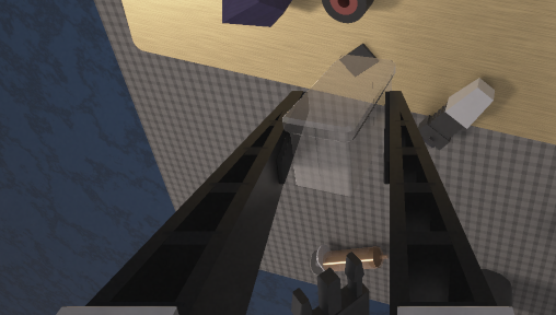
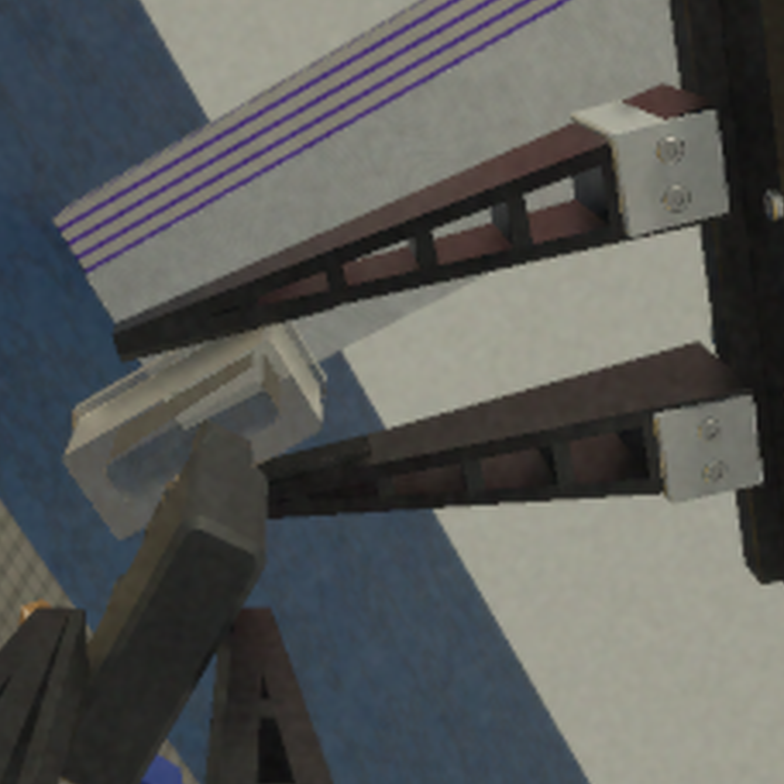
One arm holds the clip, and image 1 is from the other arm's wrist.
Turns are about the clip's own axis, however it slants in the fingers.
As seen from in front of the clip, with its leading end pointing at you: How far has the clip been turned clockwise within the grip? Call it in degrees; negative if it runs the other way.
-29
